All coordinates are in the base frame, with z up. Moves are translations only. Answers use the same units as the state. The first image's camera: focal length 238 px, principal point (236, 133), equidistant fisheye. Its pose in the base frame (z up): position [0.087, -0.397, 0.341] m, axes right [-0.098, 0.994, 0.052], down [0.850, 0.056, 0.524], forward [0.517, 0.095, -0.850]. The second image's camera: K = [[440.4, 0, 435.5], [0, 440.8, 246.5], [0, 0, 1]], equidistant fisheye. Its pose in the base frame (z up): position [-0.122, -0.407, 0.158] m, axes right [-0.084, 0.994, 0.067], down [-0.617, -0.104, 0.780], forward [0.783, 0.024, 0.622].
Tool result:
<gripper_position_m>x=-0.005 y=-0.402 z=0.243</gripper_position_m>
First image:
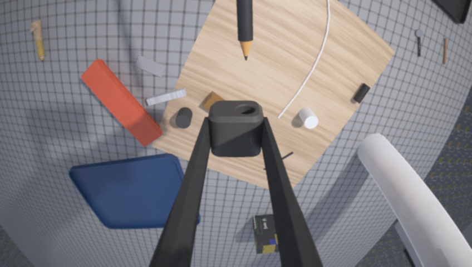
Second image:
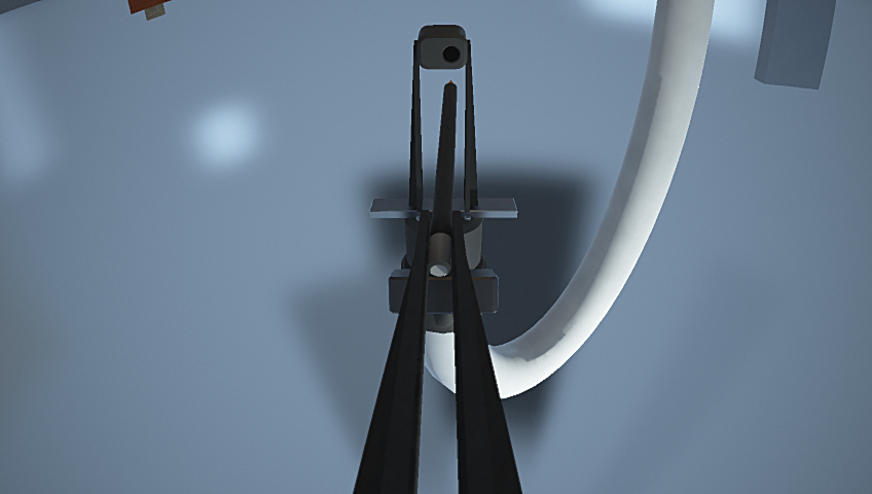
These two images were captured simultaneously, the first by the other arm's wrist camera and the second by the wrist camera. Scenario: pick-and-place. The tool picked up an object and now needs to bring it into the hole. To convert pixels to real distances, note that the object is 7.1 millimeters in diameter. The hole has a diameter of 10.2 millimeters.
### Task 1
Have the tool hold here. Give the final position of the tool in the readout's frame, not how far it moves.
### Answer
x=-0.005 y=-0.402 z=0.243

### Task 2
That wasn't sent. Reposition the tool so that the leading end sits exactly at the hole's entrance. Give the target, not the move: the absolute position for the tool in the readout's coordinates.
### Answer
x=0.024 y=-0.398 z=0.235
